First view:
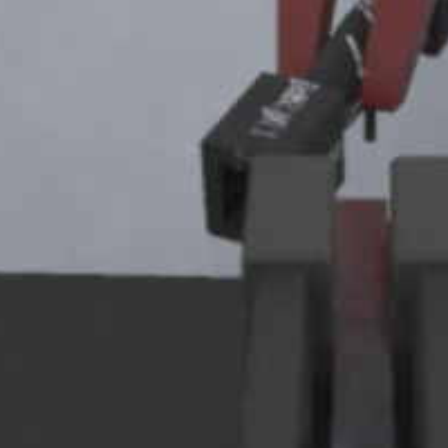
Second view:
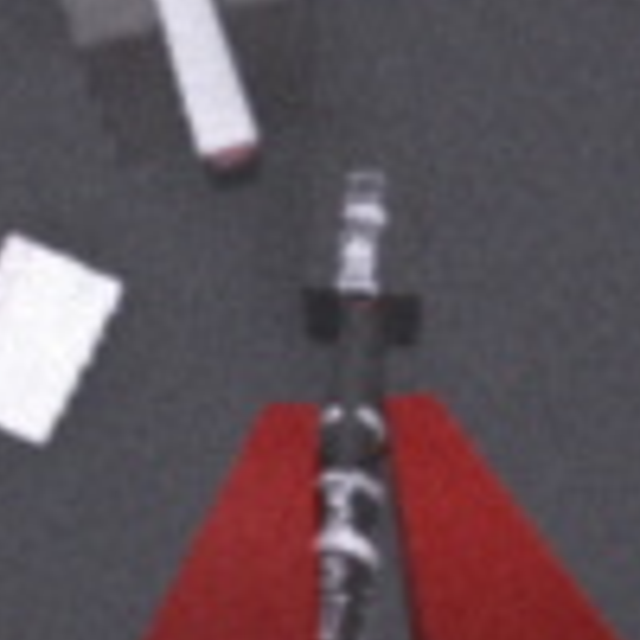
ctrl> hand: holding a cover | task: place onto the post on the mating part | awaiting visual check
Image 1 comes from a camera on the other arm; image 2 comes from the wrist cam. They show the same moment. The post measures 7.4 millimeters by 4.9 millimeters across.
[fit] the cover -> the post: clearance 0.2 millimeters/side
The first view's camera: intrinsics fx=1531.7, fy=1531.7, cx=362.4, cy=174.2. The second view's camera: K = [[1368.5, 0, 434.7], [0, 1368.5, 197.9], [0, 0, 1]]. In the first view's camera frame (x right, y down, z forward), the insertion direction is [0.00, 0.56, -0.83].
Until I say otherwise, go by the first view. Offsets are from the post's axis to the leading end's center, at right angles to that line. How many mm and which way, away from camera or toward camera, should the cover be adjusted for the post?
1.0 mm toward the camera.

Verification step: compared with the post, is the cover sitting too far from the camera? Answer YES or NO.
YES

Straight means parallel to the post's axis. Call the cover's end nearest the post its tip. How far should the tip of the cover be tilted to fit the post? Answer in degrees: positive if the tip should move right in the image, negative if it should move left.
+23°

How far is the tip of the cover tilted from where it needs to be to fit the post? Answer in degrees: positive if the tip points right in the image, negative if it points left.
-23°

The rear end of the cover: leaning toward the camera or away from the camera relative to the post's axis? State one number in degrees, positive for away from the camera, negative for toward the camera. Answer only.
-4

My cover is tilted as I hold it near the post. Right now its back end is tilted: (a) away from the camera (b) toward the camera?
b

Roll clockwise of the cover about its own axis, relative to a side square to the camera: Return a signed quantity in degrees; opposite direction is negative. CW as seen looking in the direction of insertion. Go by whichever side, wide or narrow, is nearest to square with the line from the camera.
+32

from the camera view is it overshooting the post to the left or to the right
to the left

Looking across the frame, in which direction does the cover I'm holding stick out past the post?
To the left.

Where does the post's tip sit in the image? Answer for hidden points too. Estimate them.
(362,221)

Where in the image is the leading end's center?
(244,200)

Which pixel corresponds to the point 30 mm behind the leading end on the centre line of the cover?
(358,59)

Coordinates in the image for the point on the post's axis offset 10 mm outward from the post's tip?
(362,166)

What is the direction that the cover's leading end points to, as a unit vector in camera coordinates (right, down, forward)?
[-0.39, 0.54, -0.74]

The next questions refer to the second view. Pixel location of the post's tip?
(236,175)

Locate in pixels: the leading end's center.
(376,175)

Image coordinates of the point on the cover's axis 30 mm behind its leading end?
(346,498)

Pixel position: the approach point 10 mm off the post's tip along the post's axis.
(267,272)

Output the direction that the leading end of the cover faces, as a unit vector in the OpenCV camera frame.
[0.06, -0.88, 0.46]

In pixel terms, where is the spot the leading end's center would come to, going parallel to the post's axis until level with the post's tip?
(363,140)

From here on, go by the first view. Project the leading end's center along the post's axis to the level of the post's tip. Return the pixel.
(242,222)

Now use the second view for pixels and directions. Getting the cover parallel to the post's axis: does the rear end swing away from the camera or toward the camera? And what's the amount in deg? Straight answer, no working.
away, 5°

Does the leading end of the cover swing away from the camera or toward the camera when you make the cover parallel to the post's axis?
toward
